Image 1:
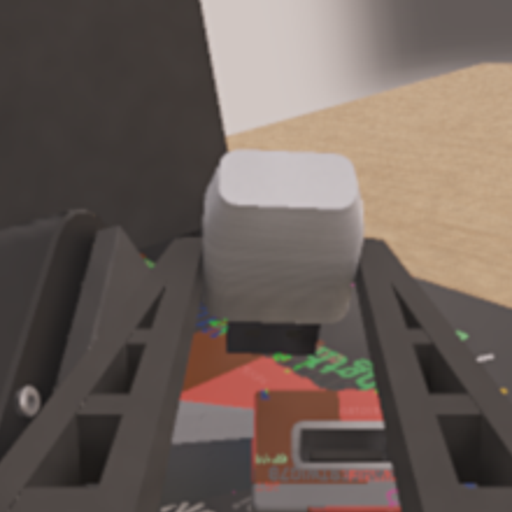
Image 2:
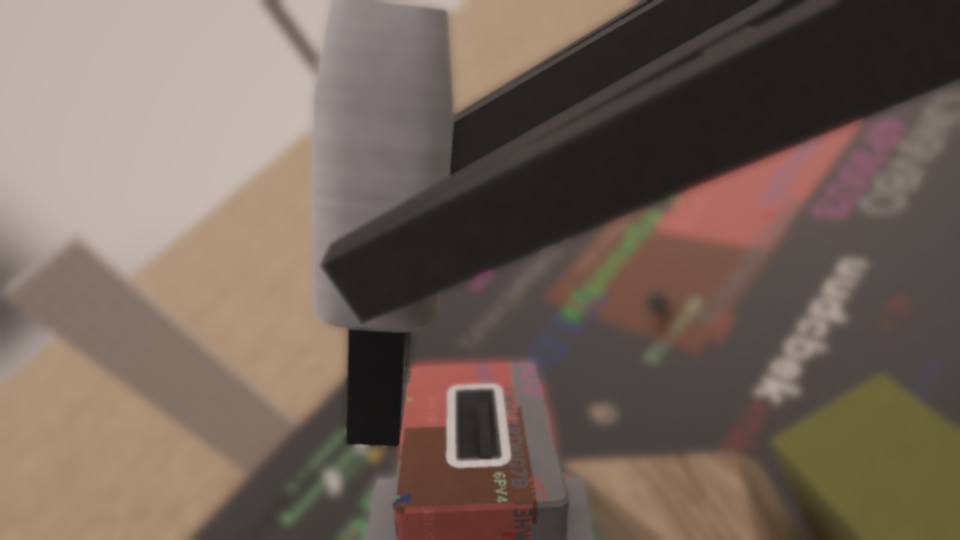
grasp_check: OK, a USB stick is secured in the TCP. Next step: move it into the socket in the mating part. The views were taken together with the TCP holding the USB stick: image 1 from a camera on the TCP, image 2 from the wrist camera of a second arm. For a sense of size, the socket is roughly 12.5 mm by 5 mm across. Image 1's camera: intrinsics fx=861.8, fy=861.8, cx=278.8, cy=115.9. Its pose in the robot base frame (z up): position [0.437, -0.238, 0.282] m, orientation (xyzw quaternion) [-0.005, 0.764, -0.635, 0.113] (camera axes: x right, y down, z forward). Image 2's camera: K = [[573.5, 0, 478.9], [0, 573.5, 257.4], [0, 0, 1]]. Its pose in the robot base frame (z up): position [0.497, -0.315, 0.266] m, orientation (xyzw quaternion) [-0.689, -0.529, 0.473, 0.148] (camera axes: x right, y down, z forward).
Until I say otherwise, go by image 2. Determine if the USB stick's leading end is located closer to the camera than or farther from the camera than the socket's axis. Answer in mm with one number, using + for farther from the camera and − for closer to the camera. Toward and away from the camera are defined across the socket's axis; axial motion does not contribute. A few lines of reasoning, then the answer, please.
Image 2: tip at (380, 405), socket at (476, 421)
Image 1: tip at (271, 340), socket at (346, 445)
Let g be the gap along the axis, d the offset away from image 2's camera, and s the offset to the right in image 2
s ≈ -9.7 mm
In image 2 it looks 1.6 mm out along the axis: 0.77 g + 0.63 d + 0.06 s = 1.6
In image 1 it looks -11.3 mm across the axis (right is positive): 0.98 d + 0.21 s = -11.3
Solving: g = 10.6 mm, d = -9.5 mm
Final answer: -9.5

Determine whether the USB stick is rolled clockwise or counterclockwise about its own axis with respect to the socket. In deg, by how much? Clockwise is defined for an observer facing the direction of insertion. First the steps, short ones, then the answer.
Across its tip, its midline runs from (355, 404) to (405, 407)
Matched to the socket, that would run from (355, 404) to (405, 407)
So it's rolled about 0°
Final answer: 0°

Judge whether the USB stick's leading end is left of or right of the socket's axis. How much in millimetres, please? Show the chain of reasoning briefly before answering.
Tip at (380, 405), socket at (476, 421)
Gap along the axis ≈ 10.5 mm
Pushed straight in, it lands at (389, 491)
Its miss has a component of 90.7 px left
Scale that way ≈ 9.3 px/mm
Offset = 90.7 / 9.3 = 9.8 mm
Final answer: 9.8 mm left

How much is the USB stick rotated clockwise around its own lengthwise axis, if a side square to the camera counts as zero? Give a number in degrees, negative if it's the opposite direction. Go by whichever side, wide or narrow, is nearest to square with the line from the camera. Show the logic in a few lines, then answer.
Across its tip, its midline runs from (355, 404) to (405, 407)
Square to the camera, that would run from (355, 405) to (405, 405)
So it's rolled about 5° clockwise
Final answer: 5

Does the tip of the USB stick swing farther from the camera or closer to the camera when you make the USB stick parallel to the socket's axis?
farther

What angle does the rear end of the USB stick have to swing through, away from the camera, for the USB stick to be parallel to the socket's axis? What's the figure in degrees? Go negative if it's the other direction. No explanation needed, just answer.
-3

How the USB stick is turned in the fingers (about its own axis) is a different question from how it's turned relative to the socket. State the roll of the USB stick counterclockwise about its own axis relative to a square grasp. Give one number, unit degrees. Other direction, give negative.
0
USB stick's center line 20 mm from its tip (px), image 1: (279, 254)
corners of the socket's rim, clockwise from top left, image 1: (299, 428), (391, 428), (394, 462), (299, 462)
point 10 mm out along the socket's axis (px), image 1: (350, 403)
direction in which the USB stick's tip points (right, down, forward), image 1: [-0.06, 0.70, 0.72]
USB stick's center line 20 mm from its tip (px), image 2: (389, 194)
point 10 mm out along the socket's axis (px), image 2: (475, 348)
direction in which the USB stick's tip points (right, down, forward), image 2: [-0.09, 0.94, 0.34]
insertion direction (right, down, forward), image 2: [0.02, 0.92, 0.40]
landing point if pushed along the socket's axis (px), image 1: (271, 385)
